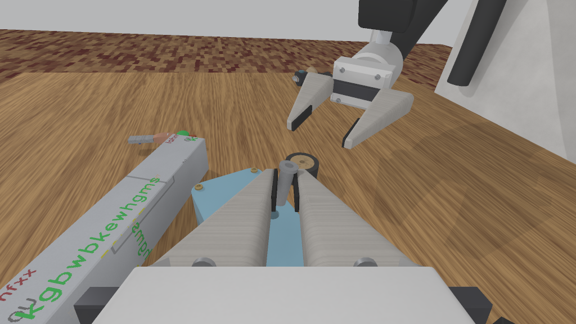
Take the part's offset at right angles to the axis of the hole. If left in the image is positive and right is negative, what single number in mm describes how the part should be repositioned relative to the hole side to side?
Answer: +3.2 mm
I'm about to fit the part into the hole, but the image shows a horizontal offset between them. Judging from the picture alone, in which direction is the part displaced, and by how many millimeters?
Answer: Right, 3.2 mm.
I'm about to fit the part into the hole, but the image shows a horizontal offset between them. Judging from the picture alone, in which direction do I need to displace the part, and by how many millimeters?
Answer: Left, 3.2 mm.
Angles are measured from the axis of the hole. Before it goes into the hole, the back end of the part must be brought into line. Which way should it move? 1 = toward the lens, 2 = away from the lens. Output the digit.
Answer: 1
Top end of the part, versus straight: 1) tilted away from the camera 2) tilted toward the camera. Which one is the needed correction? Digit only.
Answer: 2
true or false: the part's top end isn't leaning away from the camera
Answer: false
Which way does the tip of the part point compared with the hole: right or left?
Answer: Left
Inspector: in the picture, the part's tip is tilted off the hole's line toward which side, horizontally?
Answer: Left
